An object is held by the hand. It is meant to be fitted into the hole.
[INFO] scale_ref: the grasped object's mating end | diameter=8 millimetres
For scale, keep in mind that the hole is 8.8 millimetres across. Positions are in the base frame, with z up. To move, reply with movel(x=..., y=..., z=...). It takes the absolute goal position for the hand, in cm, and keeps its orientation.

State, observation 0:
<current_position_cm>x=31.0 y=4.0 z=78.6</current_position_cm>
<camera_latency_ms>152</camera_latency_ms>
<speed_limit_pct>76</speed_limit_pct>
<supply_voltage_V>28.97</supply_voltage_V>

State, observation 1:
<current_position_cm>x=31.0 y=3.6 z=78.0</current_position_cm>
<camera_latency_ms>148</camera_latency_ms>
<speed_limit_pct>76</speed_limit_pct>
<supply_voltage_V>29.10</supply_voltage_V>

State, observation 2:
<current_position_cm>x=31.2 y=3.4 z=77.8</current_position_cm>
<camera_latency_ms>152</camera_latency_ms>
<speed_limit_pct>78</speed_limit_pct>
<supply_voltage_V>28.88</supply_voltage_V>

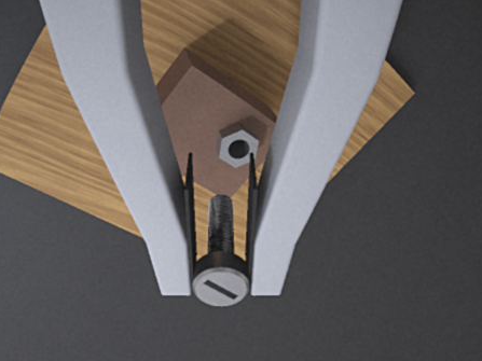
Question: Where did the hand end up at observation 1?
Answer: x=31.0 y=3.6 z=78.0

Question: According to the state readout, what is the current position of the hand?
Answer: x=31.2 y=3.4 z=77.8
